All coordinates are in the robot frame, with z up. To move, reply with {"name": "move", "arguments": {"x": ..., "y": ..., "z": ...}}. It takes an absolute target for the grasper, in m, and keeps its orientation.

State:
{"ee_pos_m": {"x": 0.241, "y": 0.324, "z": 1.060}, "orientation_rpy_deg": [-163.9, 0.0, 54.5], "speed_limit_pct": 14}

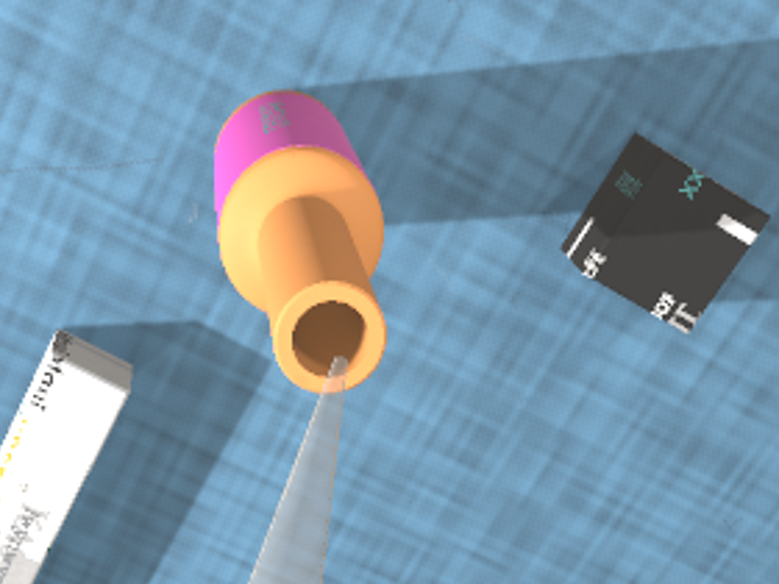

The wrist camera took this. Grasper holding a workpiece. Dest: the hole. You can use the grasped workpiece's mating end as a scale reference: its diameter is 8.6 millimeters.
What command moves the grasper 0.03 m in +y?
{"name": "move", "arguments": {"x": 0.241, "y": 0.354, "z": 1.060}}

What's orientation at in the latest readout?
[-163.9, 0.0, 54.5]
